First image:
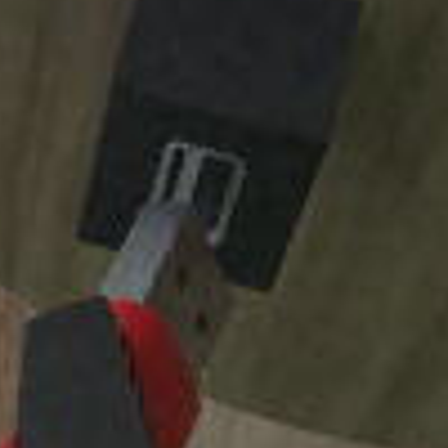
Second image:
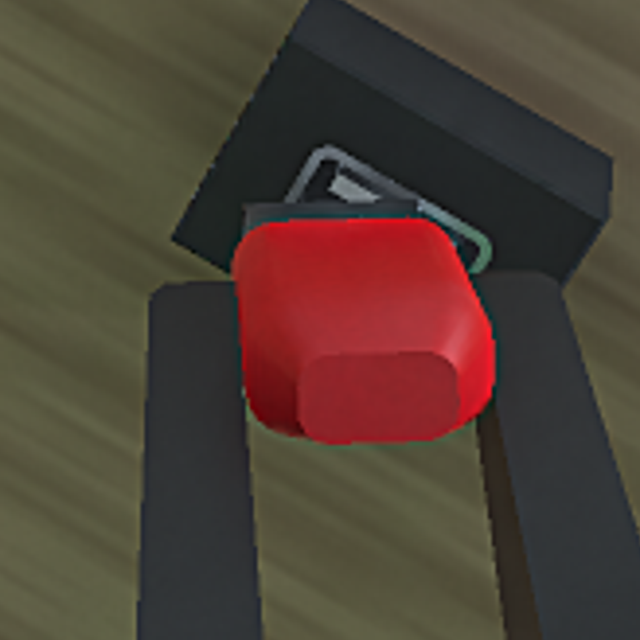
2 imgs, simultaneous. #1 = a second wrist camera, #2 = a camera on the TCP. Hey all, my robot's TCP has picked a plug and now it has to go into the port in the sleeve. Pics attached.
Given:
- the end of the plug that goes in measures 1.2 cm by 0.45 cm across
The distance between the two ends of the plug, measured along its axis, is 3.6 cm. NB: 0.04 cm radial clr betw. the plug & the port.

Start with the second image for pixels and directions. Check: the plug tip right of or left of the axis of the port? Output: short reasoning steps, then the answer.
Tip at [329, 232], port at [385, 230]
Gap along the axis ≈ 3.3 mm
Pushed straight in, it lands at [335, 217]
Its miss has a component of 51.9 px left
Scale that way ≈ 14.46 px/mm
Offset = 51.9 / 14.46 = 3.6 mm
Answer: left
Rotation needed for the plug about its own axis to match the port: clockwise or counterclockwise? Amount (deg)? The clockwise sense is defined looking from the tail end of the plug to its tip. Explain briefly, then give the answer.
Across its tip, its midline runs from [242, 235] to [417, 229]
Matched to the port, that would run from [253, 191] to [405, 273]
So it's rolled about 31° counterclockwise
Answer: 31 degrees clockwise
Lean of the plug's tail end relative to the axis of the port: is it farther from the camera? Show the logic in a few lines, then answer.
Tip at [329, 232]
30 mm back along its center line: [369, 365]
If it were straight, that would be at [267, 397]
The difference has a component of 59.4 px closer to the camera
At about 16.11 px/mm, that's 59.4 / 16.11 = 3.7 mm
Its tail end leans asin(3.7 / 30) = 7° that way, so its tip points farther from the camera
Answer: no
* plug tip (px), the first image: [191, 251]
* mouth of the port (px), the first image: [194, 195]
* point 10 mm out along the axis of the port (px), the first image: [167, 296]
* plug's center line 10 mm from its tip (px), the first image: [148, 338]
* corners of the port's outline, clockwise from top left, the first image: [175, 145], [238, 163], [211, 241], [152, 225]
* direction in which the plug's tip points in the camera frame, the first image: [0.40, -0.68, 0.62]
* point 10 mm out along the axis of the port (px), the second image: [370, 278]
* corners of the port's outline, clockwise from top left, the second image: [324, 153], [484, 246], [446, 307], [288, 214]
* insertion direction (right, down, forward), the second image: [0.16, -0.24, 0.96]
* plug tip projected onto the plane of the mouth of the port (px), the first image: [199, 219]
